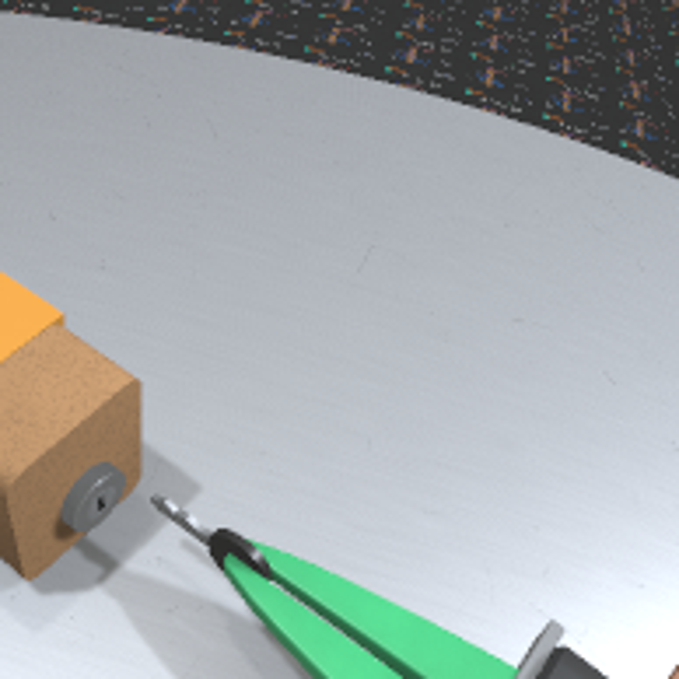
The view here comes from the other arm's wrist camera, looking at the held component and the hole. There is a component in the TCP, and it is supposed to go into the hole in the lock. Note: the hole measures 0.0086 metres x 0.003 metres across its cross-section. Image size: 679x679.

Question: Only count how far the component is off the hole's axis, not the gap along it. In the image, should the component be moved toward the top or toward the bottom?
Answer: Bottom

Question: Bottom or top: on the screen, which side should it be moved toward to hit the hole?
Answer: bottom

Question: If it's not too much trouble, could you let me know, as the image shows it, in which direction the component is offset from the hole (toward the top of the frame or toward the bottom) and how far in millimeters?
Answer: Toward the top of the frame, 13 mm
